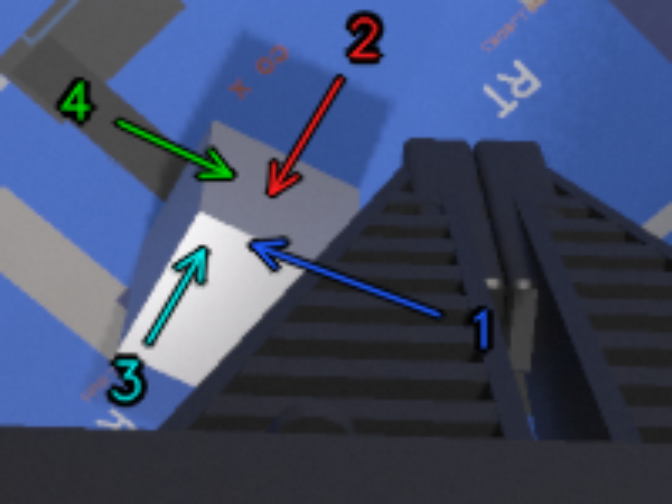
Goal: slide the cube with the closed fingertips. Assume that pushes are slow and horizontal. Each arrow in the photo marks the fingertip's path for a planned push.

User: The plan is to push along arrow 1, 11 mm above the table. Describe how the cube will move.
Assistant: It slides along with almost no turn.
